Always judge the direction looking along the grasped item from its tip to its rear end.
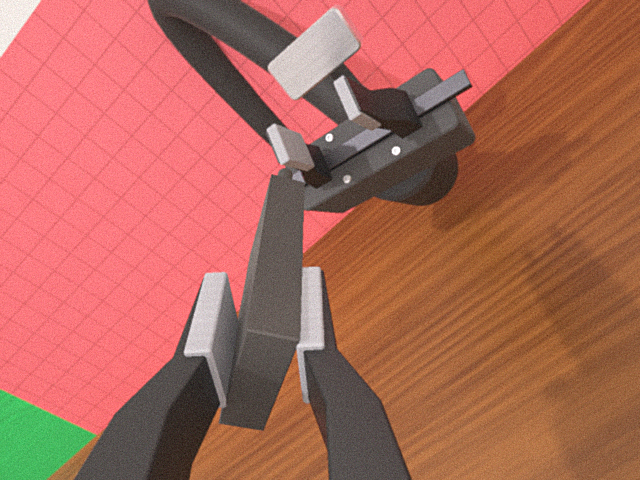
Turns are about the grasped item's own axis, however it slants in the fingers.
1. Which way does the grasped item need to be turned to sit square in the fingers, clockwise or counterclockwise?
Clockwise
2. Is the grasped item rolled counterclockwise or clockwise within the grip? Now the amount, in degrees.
20° counterclockwise
